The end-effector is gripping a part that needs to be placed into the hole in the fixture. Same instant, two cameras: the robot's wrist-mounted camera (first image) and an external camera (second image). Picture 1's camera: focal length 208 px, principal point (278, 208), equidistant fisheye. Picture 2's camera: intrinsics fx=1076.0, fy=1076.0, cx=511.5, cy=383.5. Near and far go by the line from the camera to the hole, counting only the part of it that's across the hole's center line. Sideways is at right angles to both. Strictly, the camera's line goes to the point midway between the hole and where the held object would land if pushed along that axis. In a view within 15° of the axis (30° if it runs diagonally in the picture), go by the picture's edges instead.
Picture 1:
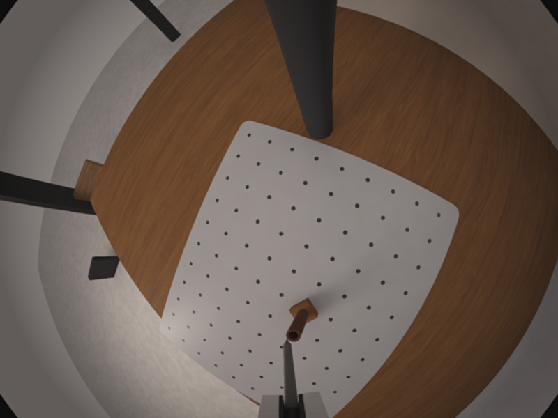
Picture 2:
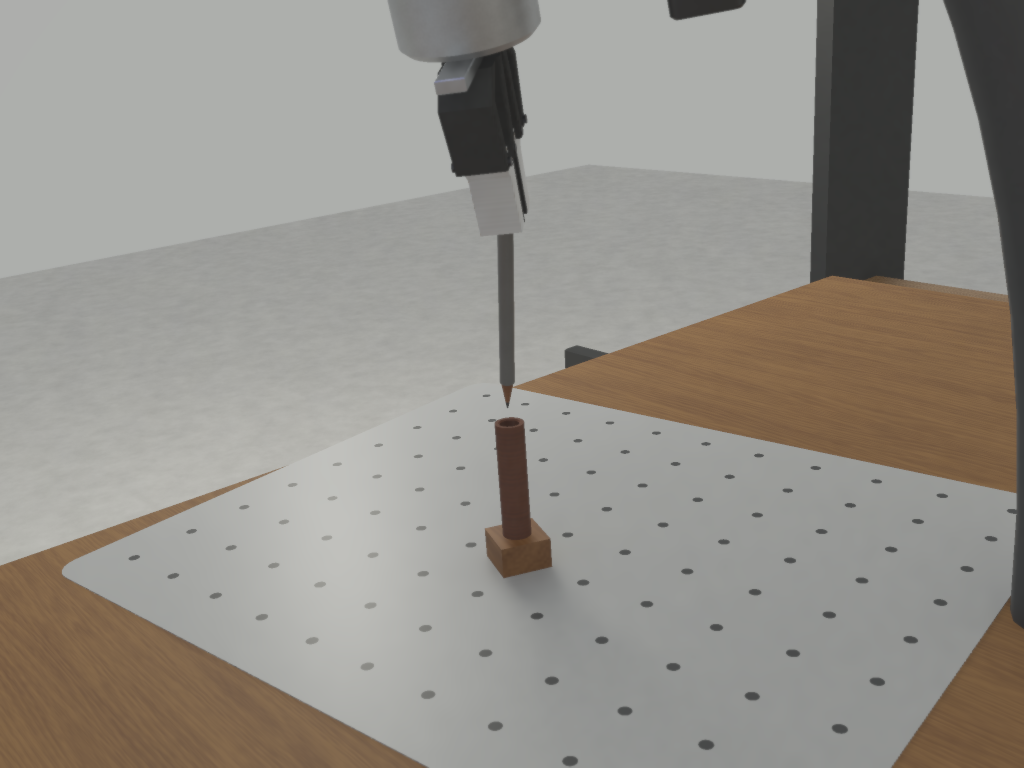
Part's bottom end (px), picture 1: (286, 339)
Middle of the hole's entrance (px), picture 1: (293, 335)
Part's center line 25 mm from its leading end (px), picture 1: (287, 348)
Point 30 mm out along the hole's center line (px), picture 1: (287, 348)
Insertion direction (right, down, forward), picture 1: [0.26, 0.12, 0.96]
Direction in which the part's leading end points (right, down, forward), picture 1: [0.01, 0.24, 0.97]
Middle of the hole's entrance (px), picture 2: (509, 422)
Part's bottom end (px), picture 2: (507, 407)
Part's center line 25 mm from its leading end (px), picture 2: (507, 370)
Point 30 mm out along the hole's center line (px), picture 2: (505, 370)
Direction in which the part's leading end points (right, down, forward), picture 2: [0.01, 0.82, 0.57]
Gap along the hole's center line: 0.65 cm
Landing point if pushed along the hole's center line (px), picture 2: (508, 418)
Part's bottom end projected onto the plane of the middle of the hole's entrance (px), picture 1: (288, 336)
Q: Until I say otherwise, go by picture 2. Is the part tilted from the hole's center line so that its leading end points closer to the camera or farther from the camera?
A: Farther
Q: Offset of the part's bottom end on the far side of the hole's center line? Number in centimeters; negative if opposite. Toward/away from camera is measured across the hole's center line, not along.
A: +0.59
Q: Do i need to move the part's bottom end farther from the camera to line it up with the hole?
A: No
